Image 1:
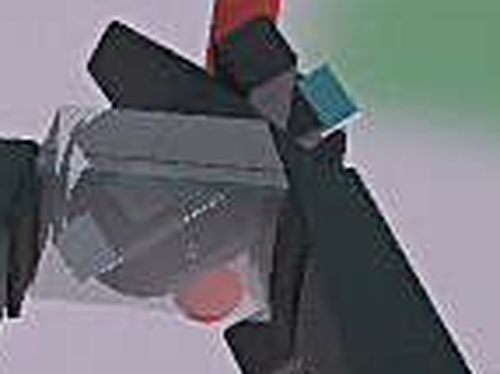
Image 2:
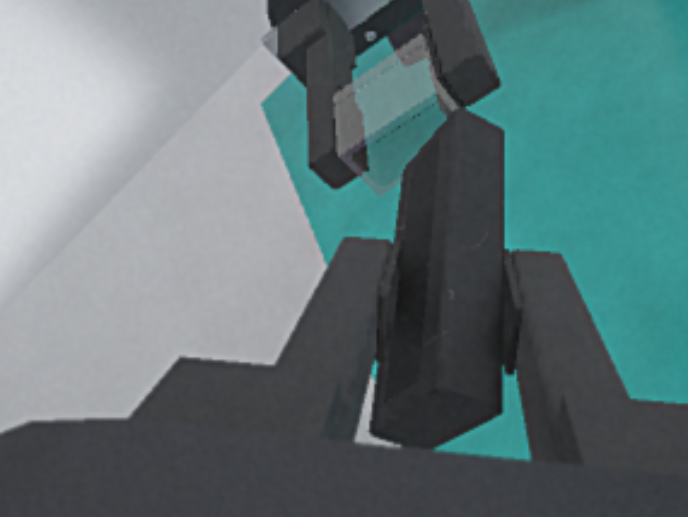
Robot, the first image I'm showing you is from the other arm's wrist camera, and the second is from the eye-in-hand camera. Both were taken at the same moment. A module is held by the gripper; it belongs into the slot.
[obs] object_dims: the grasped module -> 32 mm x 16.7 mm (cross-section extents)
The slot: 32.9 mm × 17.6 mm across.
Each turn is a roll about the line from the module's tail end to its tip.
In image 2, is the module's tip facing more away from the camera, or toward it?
Away
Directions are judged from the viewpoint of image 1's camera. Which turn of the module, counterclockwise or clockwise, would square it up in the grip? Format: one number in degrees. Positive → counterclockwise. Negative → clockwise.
-30
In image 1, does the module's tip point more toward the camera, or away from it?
Toward
